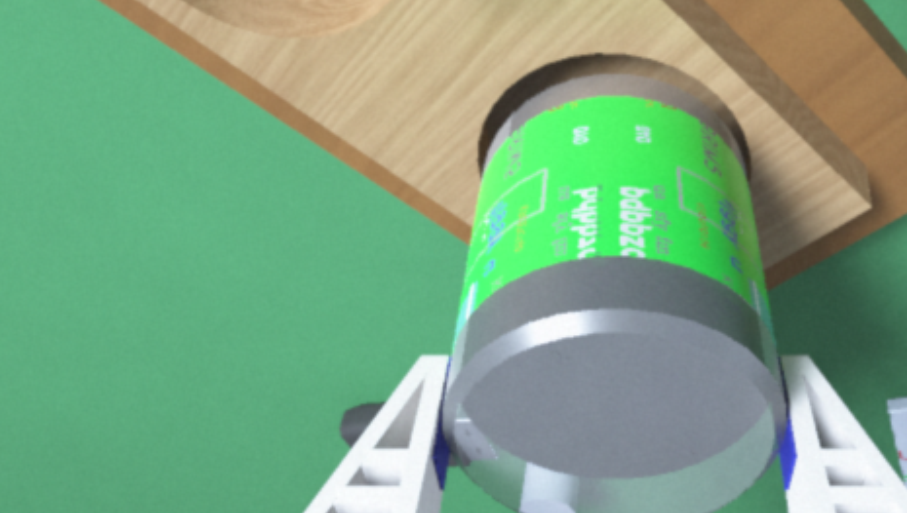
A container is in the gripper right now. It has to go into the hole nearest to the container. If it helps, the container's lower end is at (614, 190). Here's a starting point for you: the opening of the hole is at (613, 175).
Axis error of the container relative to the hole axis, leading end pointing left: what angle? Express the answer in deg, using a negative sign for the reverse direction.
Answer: 3.7
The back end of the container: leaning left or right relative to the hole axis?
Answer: right
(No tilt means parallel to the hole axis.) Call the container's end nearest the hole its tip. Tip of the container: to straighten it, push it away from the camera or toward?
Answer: Toward
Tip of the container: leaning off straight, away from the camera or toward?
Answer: Away
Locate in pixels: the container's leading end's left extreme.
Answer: (494, 181)
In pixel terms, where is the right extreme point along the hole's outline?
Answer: (748, 191)
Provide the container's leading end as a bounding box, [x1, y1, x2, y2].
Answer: [494, 79, 734, 281]
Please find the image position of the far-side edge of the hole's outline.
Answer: (603, 269)
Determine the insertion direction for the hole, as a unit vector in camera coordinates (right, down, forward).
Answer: [0.07, -0.82, 0.57]
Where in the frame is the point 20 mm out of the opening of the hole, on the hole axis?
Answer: (605, 250)
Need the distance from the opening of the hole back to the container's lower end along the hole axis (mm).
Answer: 4.3 mm
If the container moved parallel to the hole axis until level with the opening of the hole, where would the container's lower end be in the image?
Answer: (616, 175)
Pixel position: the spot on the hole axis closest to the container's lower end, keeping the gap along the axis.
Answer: (611, 190)
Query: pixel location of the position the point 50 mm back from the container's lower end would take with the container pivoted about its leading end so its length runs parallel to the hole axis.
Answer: (590, 409)
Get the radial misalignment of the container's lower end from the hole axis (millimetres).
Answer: 0.5 mm
